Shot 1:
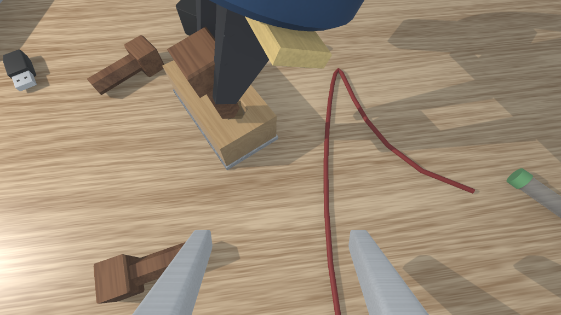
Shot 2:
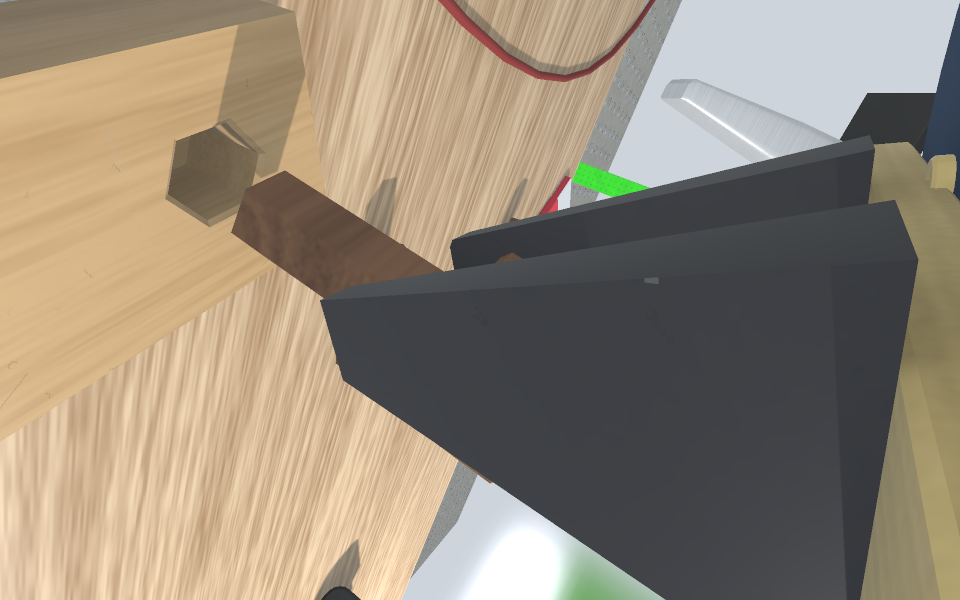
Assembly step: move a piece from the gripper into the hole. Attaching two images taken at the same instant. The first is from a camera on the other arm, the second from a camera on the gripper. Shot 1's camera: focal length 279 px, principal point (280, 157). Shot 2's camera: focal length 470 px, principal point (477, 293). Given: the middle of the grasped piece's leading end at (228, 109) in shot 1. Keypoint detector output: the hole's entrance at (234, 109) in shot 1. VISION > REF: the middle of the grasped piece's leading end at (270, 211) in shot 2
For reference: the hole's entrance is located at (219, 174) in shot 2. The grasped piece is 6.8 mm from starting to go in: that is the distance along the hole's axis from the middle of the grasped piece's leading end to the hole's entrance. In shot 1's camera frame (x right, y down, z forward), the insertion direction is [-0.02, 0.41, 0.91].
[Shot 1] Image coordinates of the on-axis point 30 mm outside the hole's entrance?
(227, 76)

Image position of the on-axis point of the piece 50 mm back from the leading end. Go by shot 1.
(196, 52)

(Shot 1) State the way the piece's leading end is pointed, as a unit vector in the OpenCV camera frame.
[0.09, 0.32, 0.94]

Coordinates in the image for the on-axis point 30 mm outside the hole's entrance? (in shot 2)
(371, 256)

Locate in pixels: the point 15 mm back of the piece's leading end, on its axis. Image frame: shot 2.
(343, 261)

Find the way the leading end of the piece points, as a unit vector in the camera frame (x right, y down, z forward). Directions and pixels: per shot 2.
[-0.82, -0.52, 0.22]

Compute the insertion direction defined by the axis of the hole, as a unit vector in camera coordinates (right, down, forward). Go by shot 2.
[-0.83, -0.44, 0.34]

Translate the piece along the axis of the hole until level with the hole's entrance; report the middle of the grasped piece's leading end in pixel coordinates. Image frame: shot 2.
(241, 195)

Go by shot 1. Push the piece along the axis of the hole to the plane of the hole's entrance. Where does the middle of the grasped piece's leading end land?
(229, 115)

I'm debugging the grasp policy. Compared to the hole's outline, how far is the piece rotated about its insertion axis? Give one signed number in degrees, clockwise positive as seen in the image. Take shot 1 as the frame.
2°

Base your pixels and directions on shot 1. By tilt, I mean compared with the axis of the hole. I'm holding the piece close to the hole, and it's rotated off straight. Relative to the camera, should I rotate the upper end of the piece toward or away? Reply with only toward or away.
away

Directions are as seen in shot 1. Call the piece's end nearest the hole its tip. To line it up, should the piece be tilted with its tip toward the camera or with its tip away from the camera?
Tilt it 4° with its tip toward the camera.

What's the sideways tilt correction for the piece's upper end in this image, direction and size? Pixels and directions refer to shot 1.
Right, 8°

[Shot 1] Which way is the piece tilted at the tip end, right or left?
Right

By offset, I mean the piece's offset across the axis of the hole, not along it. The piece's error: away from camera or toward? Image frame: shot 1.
Toward the camera.
